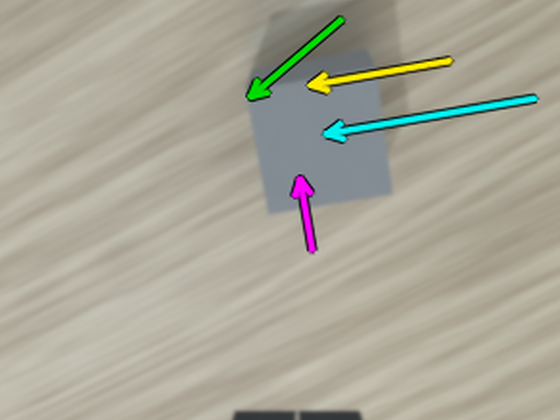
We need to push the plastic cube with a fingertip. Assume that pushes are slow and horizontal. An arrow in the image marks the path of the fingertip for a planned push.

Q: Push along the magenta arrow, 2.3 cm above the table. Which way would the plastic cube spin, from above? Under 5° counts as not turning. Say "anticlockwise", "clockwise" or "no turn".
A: clockwise
